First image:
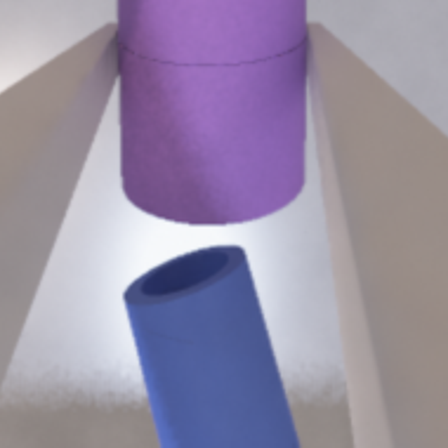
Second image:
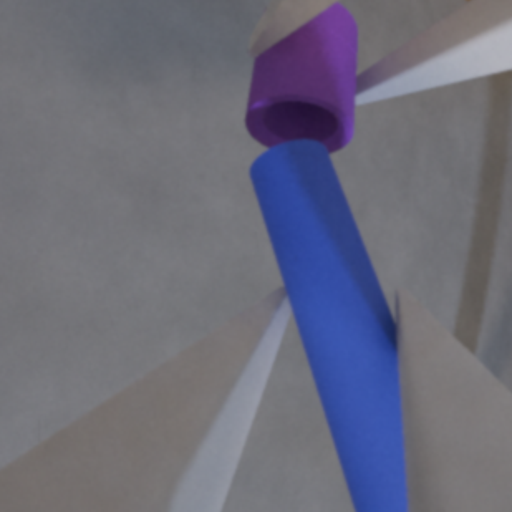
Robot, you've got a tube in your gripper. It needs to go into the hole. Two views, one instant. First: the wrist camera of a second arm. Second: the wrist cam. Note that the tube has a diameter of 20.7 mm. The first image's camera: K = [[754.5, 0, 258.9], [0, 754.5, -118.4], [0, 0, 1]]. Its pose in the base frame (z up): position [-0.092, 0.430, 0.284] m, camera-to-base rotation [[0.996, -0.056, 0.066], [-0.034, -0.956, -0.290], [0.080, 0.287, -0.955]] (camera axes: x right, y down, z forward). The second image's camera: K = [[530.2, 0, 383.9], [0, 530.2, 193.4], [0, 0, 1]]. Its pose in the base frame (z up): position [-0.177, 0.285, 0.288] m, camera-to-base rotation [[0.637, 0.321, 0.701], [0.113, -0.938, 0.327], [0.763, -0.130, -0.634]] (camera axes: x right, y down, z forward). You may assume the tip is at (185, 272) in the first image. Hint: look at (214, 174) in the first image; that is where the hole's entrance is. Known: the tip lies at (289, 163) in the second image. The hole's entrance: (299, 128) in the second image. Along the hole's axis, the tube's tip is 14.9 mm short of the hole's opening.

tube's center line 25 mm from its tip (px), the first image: (228, 433)
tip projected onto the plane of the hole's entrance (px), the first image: (183, 185)
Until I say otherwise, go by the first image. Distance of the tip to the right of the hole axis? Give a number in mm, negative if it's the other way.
-5
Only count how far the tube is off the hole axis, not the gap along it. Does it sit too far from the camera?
No.
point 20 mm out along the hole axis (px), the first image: (214, 287)
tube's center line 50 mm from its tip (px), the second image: (355, 351)
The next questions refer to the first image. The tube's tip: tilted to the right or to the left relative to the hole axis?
left
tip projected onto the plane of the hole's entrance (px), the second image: (294, 116)
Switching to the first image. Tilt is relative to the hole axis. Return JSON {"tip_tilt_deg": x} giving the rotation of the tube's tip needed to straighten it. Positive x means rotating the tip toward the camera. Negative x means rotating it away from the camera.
{"tip_tilt_deg": 16}
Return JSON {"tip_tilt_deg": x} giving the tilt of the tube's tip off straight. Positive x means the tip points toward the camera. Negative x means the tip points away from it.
{"tip_tilt_deg": -16}
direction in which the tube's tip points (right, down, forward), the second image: [-0.36, -0.84, 0.40]
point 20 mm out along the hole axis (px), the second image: (293, 191)
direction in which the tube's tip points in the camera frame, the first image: [-0.29, -0.95, 0.13]
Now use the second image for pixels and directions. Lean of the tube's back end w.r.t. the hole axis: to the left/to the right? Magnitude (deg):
right, 22°
